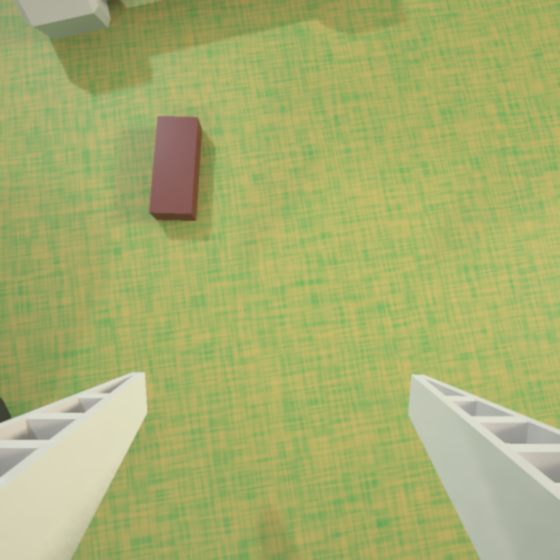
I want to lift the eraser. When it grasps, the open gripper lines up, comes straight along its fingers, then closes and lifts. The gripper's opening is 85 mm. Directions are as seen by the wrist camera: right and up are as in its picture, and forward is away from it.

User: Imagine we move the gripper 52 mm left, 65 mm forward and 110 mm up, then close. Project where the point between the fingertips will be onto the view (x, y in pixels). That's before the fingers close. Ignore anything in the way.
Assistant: [173, 131]

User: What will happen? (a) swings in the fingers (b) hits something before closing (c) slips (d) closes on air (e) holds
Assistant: e
